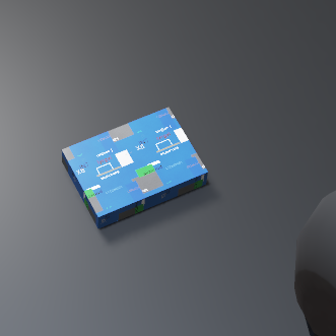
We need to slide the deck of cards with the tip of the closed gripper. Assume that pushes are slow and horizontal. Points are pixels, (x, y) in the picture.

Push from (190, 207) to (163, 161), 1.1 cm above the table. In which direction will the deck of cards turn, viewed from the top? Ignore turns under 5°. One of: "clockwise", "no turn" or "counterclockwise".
counterclockwise
